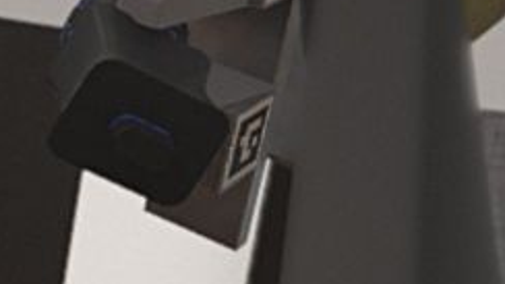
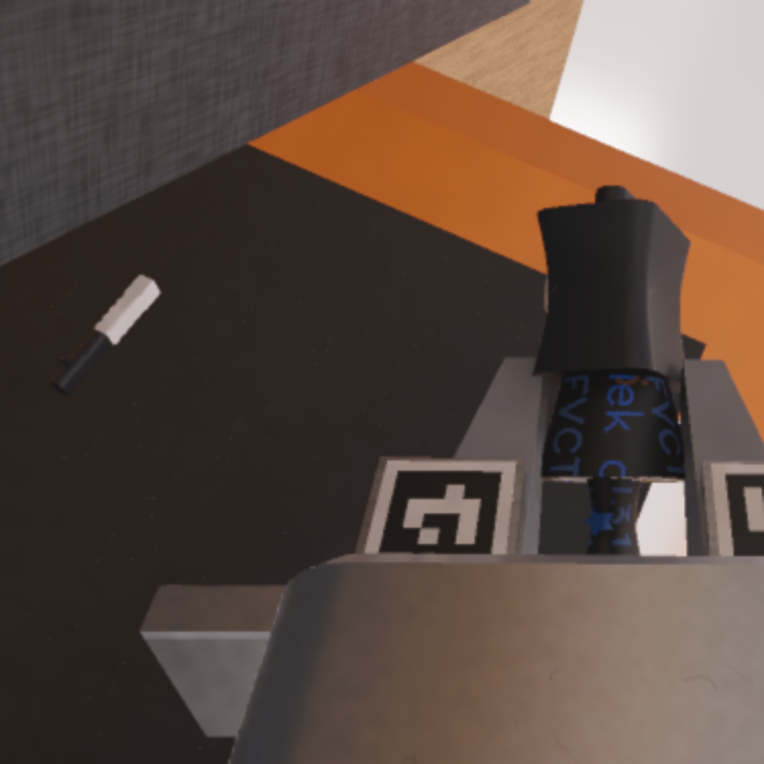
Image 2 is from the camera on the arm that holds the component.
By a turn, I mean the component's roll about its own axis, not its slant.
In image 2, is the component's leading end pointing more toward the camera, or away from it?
Away

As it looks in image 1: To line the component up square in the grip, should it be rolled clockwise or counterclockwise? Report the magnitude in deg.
Counterclockwise, 20°

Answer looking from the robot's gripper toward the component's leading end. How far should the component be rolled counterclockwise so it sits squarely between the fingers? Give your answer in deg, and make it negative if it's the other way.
-20

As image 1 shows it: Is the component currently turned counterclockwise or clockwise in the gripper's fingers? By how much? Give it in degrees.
Clockwise, 20°
